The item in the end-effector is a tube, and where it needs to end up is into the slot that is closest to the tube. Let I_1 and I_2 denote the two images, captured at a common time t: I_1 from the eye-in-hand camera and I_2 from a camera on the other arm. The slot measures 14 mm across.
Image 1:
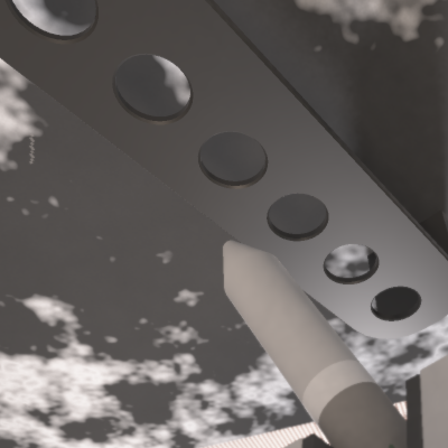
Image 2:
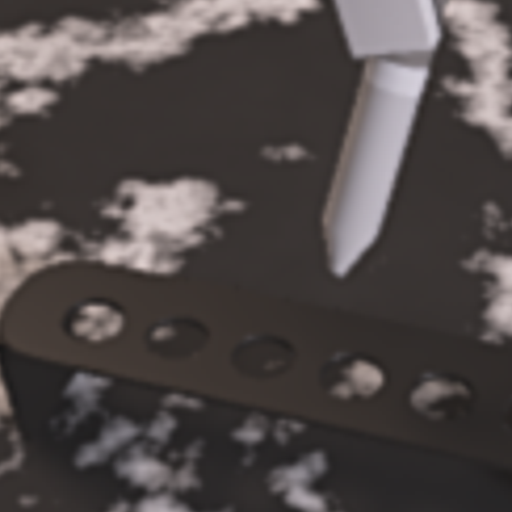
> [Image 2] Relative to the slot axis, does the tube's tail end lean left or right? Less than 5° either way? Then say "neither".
Right
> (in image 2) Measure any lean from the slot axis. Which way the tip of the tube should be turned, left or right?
It should be turned to the right.
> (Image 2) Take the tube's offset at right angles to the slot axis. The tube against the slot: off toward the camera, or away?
away
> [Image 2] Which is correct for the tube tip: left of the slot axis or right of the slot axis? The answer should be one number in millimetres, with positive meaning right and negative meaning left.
-2.3
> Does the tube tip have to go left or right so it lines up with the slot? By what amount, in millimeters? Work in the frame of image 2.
Right, 2.3 mm
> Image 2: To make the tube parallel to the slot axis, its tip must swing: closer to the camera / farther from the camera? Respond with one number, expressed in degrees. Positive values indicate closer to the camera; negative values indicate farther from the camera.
-17.0
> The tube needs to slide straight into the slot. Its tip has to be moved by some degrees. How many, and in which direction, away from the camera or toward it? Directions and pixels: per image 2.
17.0 degrees, away from the camera.
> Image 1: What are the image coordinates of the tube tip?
(229, 246)
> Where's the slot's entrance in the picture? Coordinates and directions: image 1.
(233, 161)
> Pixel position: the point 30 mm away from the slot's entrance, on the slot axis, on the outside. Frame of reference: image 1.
(237, 259)
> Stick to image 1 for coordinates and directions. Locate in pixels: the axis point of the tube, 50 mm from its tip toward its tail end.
(364, 427)
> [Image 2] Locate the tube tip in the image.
(337, 271)
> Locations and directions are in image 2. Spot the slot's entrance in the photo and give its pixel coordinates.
(351, 375)
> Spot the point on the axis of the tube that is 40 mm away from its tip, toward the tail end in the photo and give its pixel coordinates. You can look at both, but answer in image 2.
(391, 87)
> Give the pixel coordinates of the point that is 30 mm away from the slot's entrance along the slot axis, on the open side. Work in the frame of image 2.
(348, 273)
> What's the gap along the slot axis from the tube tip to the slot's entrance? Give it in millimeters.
29.2 mm
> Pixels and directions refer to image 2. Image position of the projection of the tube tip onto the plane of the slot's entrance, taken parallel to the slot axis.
(341, 370)
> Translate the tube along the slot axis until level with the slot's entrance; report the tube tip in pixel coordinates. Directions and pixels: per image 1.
(226, 151)
